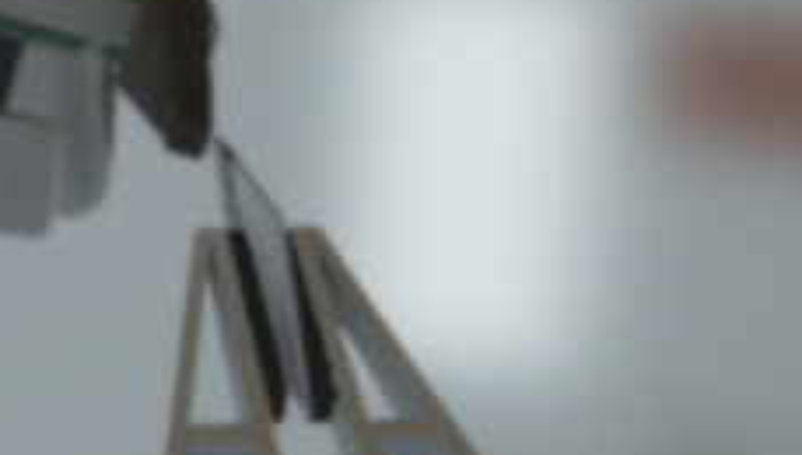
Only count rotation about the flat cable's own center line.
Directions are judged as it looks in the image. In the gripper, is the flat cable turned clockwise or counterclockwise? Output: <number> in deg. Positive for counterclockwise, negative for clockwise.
9
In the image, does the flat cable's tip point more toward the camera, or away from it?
away
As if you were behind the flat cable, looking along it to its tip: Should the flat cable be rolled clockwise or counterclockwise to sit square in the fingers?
clockwise
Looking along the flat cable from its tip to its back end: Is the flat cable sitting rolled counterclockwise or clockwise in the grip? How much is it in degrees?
clockwise, 9°
